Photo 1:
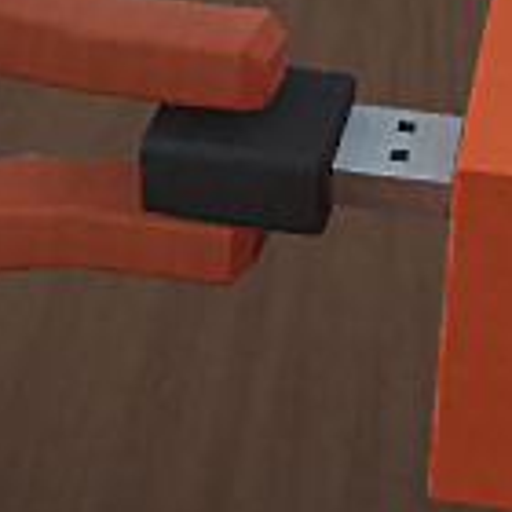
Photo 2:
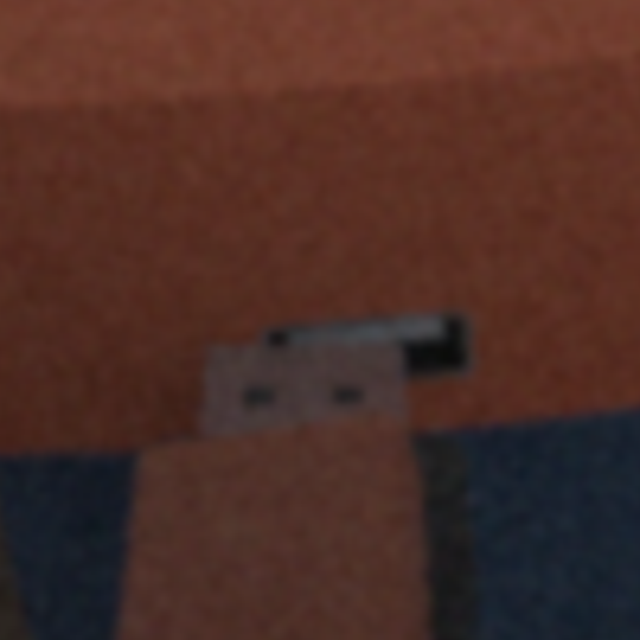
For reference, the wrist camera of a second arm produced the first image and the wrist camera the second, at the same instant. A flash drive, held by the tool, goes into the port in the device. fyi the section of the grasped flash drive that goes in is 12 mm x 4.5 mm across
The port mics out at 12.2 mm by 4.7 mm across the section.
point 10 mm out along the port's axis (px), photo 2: (371, 448)
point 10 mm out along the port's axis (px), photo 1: (372, 182)
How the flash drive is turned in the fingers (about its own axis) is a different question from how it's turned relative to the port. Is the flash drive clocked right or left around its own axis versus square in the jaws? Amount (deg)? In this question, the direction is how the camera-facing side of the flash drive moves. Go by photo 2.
11° right
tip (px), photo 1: (458, 166)
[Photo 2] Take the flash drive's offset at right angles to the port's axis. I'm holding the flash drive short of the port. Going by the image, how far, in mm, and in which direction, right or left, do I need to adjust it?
4 mm, right
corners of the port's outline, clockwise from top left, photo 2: (268, 332), (462, 315), (467, 369), (276, 386)
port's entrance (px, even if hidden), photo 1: (473, 194)
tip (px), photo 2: (305, 368)
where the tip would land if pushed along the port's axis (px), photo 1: (478, 169)
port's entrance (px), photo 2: (368, 352)
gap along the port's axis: 2 mm
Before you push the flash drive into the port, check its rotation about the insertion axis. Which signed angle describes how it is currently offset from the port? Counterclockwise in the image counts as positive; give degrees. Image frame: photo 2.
-4°
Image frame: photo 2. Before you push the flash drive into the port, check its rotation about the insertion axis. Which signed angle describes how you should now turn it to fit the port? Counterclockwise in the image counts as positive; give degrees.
+4°
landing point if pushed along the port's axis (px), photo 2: (305, 350)
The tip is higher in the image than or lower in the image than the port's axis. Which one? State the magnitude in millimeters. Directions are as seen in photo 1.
2 mm higher
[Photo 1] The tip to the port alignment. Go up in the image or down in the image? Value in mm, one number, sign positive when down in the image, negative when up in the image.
+2
